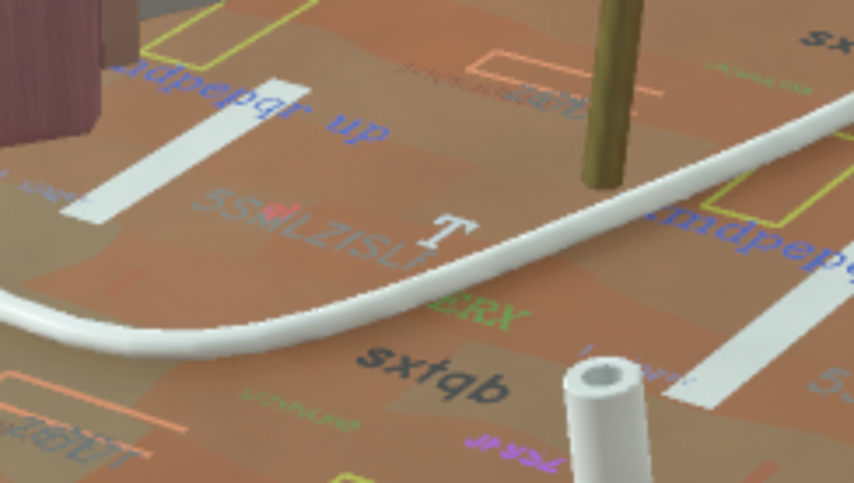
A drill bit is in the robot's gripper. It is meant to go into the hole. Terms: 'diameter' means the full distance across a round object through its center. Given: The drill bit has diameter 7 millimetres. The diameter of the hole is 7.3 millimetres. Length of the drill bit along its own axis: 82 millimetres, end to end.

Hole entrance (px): (602,375)
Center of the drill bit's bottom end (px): (601,185)
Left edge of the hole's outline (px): (581,378)
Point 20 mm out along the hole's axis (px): (592,274)
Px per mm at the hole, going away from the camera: 3.0
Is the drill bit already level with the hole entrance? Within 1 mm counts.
No
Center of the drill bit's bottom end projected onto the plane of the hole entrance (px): (622,401)
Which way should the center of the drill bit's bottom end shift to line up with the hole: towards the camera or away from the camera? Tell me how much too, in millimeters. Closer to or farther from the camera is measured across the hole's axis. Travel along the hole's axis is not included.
Away, 9 mm
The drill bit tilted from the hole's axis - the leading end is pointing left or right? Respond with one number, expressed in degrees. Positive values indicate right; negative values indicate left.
-12
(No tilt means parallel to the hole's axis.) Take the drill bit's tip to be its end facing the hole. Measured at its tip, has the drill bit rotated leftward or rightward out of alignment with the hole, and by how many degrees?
Leftward, 12°
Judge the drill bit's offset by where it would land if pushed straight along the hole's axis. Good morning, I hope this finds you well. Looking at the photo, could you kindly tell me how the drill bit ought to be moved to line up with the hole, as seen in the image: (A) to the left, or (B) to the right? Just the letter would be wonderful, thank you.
A
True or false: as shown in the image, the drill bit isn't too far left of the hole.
True
